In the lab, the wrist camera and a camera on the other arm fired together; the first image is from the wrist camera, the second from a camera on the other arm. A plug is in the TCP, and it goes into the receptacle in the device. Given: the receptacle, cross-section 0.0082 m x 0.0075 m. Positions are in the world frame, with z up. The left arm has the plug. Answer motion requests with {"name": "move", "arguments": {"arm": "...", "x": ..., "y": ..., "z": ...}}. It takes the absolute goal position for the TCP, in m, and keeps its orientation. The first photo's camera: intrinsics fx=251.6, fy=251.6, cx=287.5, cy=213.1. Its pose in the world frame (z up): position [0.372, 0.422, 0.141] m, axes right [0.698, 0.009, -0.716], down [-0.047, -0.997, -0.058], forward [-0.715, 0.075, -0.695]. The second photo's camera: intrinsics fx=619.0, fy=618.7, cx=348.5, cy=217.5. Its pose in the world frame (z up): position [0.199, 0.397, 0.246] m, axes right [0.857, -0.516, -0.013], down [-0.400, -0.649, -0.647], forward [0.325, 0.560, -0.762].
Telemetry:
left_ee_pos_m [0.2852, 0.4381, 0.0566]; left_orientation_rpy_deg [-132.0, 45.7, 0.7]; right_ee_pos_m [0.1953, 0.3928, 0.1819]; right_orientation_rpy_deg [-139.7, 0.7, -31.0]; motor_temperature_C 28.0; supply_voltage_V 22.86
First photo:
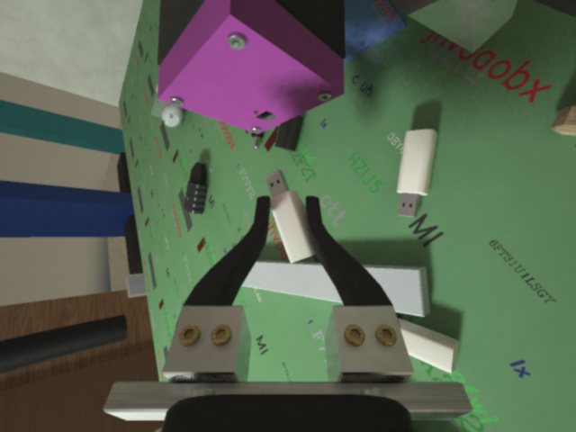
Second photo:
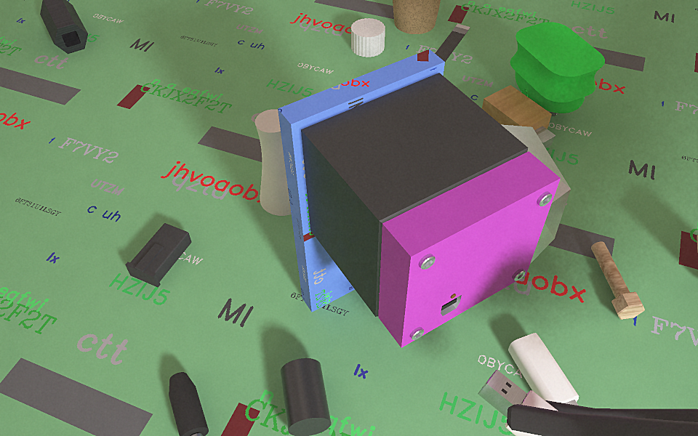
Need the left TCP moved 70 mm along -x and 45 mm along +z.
{"name": "move", "arguments": {"arm": "left", "x": 0.2152, "y": 0.4381, "z": 0.1016}}
